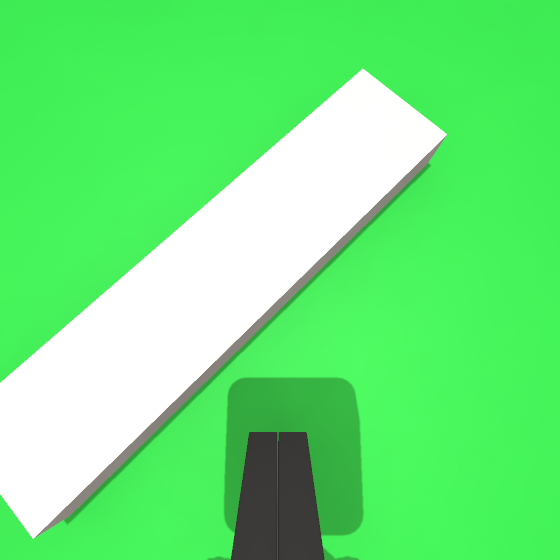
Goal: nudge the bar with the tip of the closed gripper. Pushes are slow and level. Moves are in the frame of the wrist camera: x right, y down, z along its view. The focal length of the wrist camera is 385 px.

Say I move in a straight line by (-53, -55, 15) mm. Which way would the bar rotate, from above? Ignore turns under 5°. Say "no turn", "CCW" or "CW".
CW

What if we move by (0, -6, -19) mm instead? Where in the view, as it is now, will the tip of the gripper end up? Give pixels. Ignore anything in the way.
(277, 468)

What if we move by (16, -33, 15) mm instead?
(322, 347)
